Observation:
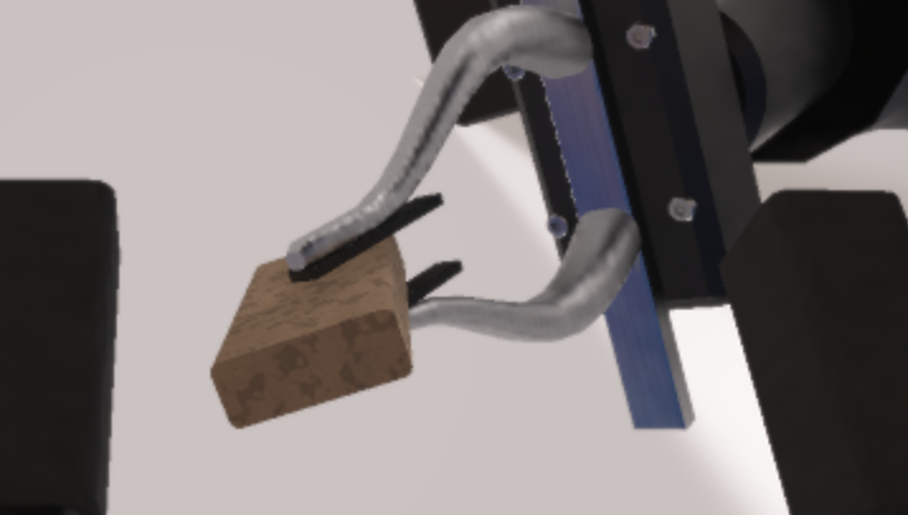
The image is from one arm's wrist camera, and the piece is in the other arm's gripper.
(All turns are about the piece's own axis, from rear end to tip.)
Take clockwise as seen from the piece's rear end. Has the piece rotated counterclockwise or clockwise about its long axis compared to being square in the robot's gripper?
clockwise
